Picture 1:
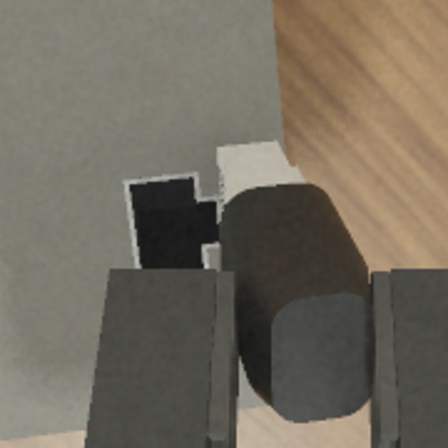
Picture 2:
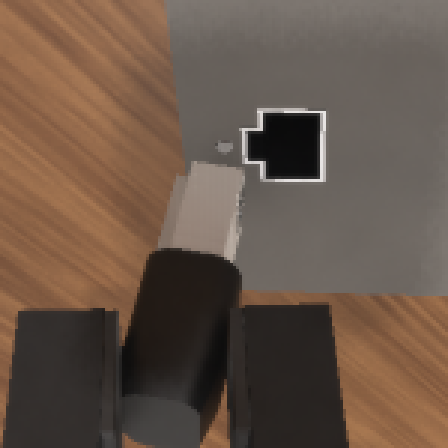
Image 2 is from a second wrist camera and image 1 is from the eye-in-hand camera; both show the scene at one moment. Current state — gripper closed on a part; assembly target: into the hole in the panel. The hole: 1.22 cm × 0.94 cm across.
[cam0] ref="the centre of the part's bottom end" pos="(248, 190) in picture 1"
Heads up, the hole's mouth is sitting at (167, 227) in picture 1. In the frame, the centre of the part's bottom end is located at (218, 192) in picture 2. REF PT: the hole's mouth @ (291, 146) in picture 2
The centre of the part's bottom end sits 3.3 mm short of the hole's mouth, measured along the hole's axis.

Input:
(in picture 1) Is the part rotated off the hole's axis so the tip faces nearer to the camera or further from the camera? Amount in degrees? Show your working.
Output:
Tip at (248, 190)
30 mm back along its center line: (310, 330)
If it were straight, that would be at (275, 346)
The difference has a component of 10.4 px nearer to the camera
At about 8.96 px/mm, that's 10.4 / 8.96 = 1.2 mm
Its back end leans asin(1.2 / 30) = 2° that way, so its tip points further from the camera
Answer: further, 2°
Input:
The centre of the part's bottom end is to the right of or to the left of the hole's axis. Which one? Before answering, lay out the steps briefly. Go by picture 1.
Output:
Tip at (248, 190), hole at (167, 227)
Gap along the axis ≈ 3.3 mm
Pushed straight in, it lands at (245, 176)
Its miss has a component of 84.1 px to the right
Scale that way ≈ 8.86 px/mm
Offset = 84.1 / 8.86 = 9.5 mm
Answer: right
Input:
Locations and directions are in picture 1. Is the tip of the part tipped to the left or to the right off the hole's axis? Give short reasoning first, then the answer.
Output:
Tip at (248, 190)
30 mm back along its center line: (310, 330)
If it were straight, that would be at (275, 346)
The difference has a component of 36.8 px to the right
At about 10.74 px/mm, that's 36.8 / 10.74 = 3.4 mm
Its back end leans asin(3.4 / 30) = 7° that way, so its tip points to the left
Answer: left
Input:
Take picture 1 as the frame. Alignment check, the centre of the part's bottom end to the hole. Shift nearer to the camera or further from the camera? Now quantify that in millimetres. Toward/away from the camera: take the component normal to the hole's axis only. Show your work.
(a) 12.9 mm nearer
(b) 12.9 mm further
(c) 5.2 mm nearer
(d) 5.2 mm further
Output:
Picture 1: tip at (248, 190), hole at (167, 227)
Picture 2: tip at (218, 192), hole at (291, 146)
Let g be the gap along the axis, d the offset away from picture 1's camera, and s the offset to the right in picture 1
s ≈ 9.5 mm
In picture 1 it looks -3.3 mm out along the axis: 0.5 g + 0.86 d - 0.05 s = -3.3
In picture 2 it looks 6.4 mm out along the axis: 0.73 g - 0.68 d + 0.04 s = 6.4
Solving: g = 3.4 mm, d = -5.2 mm
Answer: d
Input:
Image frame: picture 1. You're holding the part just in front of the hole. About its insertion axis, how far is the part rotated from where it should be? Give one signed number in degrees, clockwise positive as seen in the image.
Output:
+4°
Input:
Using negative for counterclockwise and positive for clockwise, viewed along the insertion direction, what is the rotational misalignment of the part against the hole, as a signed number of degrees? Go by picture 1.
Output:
+4°
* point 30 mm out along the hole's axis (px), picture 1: (178, 385)
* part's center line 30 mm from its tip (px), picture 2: (170, 388)
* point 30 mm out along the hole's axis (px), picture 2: (277, 340)
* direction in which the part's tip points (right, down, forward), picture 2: [0.21, -0.86, 0.47]
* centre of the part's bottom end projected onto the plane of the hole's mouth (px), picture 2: (220, 173)
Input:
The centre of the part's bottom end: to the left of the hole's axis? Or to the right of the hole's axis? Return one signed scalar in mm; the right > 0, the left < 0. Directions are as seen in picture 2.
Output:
-8.9
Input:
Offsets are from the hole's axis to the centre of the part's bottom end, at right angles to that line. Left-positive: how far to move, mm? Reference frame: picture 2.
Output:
-8.9 mm
